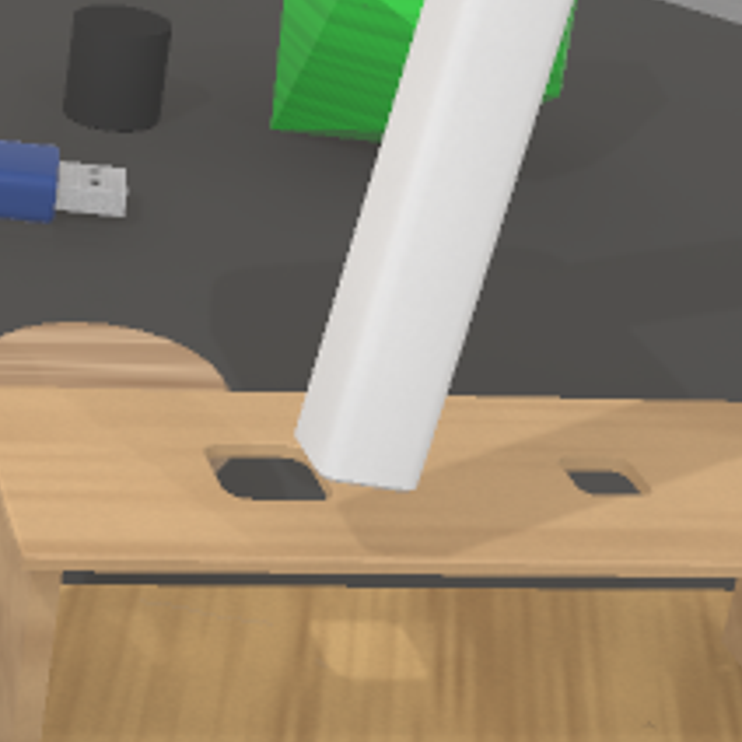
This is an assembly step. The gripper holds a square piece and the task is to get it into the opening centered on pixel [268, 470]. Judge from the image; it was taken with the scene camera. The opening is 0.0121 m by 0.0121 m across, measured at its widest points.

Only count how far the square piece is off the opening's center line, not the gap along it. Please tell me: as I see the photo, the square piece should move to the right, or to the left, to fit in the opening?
To the left
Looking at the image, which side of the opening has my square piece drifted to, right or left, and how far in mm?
Right, 8 mm
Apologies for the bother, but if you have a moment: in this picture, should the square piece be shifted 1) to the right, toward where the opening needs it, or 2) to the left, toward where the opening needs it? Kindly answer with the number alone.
2
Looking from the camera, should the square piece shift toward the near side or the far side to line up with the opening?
Far side
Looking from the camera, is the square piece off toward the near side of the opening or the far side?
Near side
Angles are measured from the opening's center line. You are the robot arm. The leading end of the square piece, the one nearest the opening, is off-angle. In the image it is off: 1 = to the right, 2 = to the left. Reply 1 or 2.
2
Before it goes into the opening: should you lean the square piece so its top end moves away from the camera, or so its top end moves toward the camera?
toward
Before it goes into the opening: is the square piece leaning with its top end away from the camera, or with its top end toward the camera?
away
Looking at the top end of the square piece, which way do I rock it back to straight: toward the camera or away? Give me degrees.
Toward the camera, 4°
